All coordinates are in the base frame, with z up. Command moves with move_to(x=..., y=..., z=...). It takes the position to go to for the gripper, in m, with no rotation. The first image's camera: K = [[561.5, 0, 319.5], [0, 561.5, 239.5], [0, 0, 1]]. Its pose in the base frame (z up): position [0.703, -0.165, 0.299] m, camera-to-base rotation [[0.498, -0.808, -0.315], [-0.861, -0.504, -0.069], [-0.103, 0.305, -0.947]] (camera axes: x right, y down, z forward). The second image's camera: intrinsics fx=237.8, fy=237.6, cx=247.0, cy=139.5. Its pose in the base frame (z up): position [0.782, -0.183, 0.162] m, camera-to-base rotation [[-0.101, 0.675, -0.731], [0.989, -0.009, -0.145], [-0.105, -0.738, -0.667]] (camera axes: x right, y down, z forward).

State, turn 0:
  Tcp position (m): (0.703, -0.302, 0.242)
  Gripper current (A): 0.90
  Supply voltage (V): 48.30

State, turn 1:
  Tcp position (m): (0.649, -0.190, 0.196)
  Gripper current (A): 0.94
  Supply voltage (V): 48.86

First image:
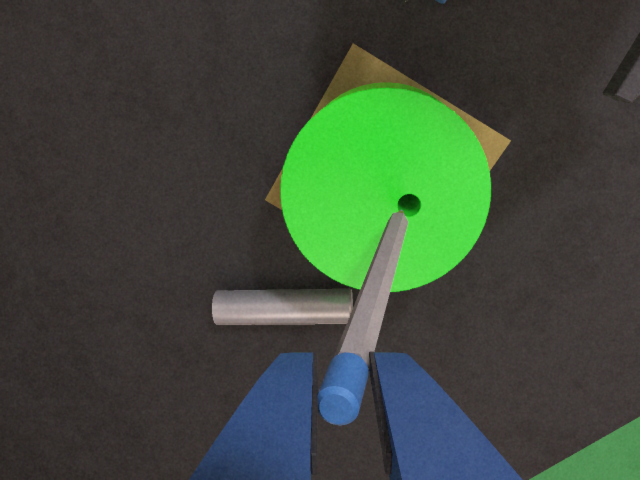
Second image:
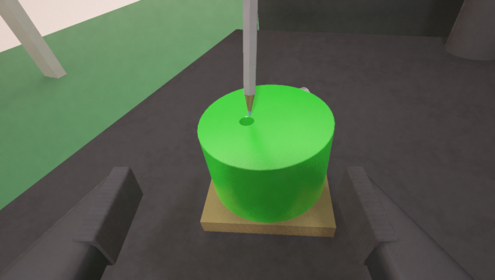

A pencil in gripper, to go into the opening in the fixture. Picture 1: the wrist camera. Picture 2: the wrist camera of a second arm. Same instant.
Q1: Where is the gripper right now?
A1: (0.649, -0.190, 0.196)
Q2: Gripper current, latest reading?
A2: 0.94 A
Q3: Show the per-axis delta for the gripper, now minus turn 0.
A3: (-0.054, 0.112, -0.046)
